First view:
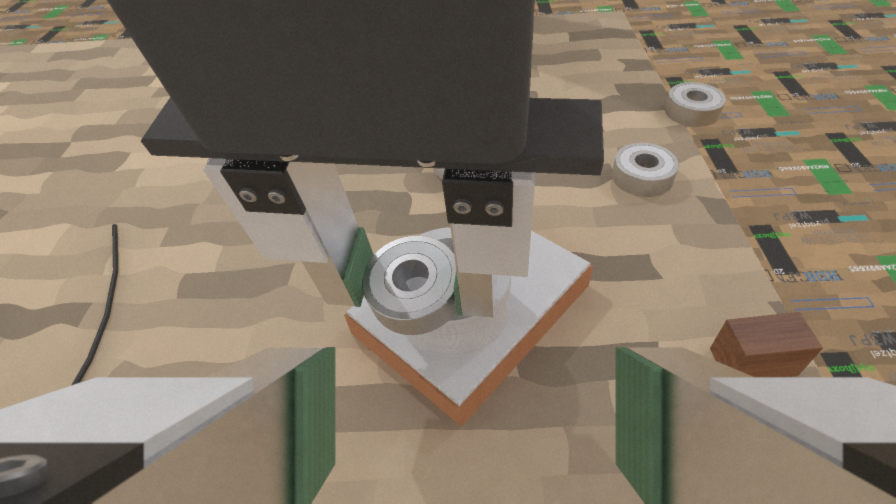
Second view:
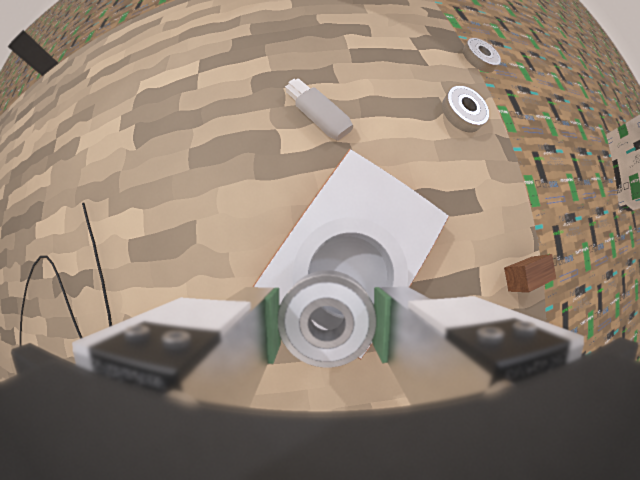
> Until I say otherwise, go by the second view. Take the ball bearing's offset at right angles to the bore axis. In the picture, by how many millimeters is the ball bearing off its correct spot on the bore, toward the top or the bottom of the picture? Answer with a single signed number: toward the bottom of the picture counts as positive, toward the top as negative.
+15.6 mm

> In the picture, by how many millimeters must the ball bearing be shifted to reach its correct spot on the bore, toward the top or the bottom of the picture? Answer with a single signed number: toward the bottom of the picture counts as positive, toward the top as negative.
-15.6 mm

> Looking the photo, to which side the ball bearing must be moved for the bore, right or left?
Right

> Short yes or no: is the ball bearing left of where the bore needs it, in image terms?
Yes

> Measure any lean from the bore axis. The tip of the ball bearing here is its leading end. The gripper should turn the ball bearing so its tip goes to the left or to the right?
So the tip goes to the left.

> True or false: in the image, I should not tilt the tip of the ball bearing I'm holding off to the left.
False

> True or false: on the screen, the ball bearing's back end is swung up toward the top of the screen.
False
